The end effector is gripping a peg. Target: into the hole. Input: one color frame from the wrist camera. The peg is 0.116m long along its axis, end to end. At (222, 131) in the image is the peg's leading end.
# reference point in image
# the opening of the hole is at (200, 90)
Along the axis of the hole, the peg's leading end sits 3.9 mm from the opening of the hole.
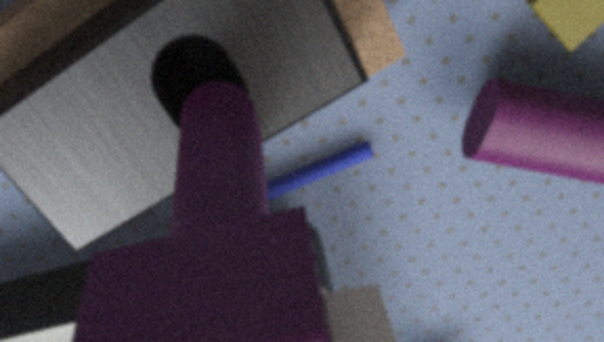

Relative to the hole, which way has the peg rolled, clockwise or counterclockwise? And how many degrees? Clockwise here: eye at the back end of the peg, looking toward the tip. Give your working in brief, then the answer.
Across its tip, its midline runs from (186, 140) to (258, 122)
Matched to the hole, that would run from (191, 150) to (254, 111)
So it's rolled about 18° clockwise
=> clockwise, 18 degrees

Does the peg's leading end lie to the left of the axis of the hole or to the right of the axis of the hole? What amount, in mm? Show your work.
Tip at (222, 131), hole at (200, 90)
Gap along the axis ≈ 3.9 mm
Pushed straight in, it lands at (222, 125)
Its miss has a component of 22.4 px right
Scale that way ≈ 3.58 px/mm
Offset = 22.4 / 3.58 = 6.3 mm
=> right, 6.3 mm

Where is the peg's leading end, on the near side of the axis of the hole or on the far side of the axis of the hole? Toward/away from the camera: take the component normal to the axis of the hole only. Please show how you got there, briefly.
Tip at (222, 131), hole at (200, 90)
Gap along the axis ≈ 3.9 mm
Pushed straight in, it lands at (222, 125)
Its miss has a component of 34.2 px to the far side
Scale that way ≈ 3.51 px/mm
Offset = 34.2 / 3.51 = 9.7 mm
=> far side

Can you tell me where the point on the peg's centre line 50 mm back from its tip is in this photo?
(222, 227)

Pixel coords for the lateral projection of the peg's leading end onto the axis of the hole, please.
(200, 96)

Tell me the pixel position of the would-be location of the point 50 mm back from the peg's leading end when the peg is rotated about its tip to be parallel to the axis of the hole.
(221, 227)
